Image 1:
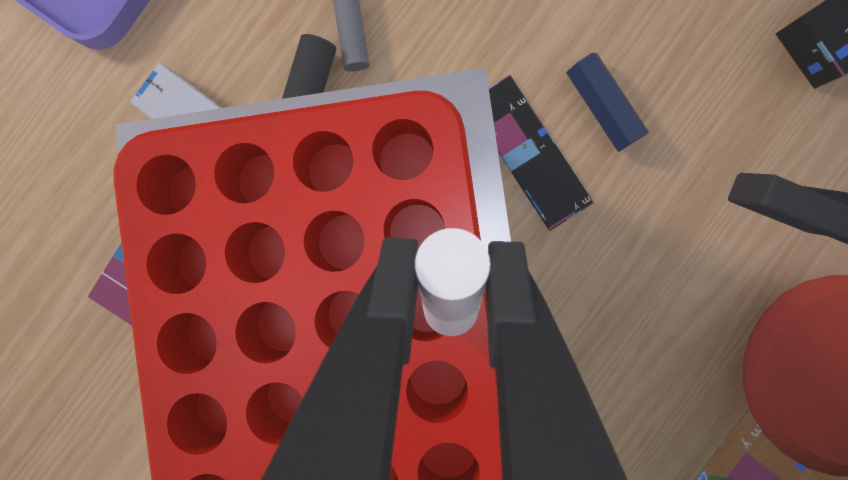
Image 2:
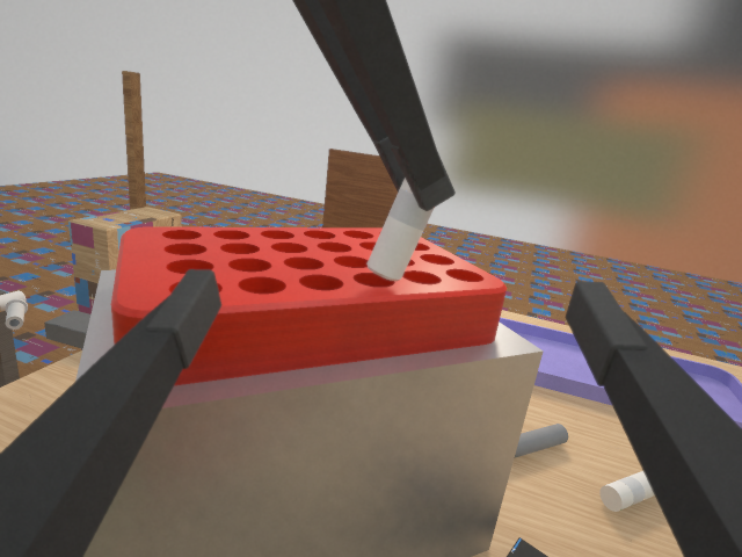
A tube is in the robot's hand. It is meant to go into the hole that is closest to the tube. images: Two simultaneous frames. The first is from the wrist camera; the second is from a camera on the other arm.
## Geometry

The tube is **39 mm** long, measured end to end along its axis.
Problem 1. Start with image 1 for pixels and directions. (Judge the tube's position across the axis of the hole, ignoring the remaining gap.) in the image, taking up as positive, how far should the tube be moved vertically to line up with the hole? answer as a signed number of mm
-1 mm

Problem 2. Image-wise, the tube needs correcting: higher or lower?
Lower

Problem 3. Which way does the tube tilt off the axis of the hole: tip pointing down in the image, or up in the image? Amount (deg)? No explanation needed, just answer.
17.6 degrees down

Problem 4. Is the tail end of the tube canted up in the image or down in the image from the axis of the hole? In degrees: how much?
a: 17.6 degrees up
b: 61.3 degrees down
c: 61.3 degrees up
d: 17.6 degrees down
a
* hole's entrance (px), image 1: (425, 310)
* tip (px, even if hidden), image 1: (451, 309)
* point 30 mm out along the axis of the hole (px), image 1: (420, 325)
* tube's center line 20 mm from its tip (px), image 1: (451, 289)
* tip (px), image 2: (383, 273)
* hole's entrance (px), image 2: (374, 279)
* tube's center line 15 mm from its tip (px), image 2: (400, 234)
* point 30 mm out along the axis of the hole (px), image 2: (384, 198)
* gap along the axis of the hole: 5 mm
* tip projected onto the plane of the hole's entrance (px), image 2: (381, 286)
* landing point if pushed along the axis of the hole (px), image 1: (450, 307)
